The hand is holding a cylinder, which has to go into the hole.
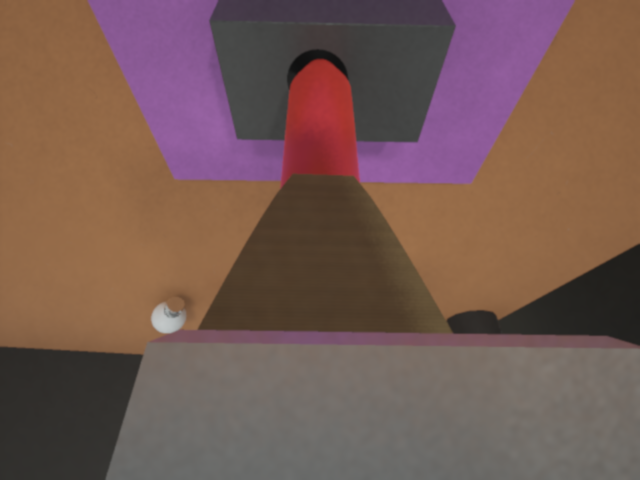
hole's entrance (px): [317, 81]

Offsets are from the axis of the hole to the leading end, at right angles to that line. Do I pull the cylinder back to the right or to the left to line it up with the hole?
left

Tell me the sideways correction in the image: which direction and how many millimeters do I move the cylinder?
Left, 0.9 mm
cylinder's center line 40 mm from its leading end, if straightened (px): [320, 155]
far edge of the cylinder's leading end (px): [320, 92]

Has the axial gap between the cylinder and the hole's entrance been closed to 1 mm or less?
yes
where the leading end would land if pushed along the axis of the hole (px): [320, 76]
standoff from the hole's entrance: 0.2 mm

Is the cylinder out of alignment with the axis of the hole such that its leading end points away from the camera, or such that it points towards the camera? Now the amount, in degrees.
0°
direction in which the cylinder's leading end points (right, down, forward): [0.00, -0.82, 0.57]
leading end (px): [320, 76]
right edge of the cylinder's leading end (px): [337, 76]

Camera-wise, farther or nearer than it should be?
Nearer
